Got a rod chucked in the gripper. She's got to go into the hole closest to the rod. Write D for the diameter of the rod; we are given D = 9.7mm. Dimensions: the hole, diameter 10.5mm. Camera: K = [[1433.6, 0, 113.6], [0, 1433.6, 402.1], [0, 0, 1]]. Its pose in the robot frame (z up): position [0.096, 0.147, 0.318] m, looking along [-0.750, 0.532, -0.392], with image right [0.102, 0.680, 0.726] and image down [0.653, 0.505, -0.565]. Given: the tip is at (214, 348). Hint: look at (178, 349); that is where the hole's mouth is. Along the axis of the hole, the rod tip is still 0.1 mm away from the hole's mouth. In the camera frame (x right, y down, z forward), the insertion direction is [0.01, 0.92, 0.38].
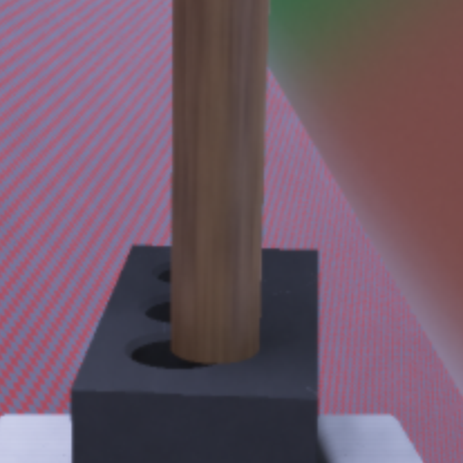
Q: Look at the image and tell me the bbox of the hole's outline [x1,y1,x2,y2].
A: [131, 333, 226, 366]

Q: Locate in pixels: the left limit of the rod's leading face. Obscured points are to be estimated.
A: (170, 347)

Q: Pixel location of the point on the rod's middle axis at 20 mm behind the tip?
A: (217, 168)

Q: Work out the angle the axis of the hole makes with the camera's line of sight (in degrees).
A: 70

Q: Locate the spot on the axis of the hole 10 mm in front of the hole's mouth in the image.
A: (179, 262)

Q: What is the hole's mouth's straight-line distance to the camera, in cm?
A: 15.8 cm

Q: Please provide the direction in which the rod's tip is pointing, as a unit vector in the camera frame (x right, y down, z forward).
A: [0.01, 0.92, 0.38]

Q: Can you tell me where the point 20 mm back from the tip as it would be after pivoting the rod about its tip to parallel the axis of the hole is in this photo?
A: (217, 168)

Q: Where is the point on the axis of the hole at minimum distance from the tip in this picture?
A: (178, 348)

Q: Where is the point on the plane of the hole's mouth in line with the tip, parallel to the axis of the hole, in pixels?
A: (214, 349)

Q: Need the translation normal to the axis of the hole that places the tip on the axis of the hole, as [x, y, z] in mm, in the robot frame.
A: [-0.5, -2.7, -2.9]

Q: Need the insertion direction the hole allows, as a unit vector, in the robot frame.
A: [0.32, 0.68, -0.66]

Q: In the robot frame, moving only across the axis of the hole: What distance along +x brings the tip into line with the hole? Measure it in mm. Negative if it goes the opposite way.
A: -0.5

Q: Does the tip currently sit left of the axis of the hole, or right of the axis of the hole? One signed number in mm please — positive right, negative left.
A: 4.0

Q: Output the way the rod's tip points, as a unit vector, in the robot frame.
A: [0.32, 0.68, -0.66]
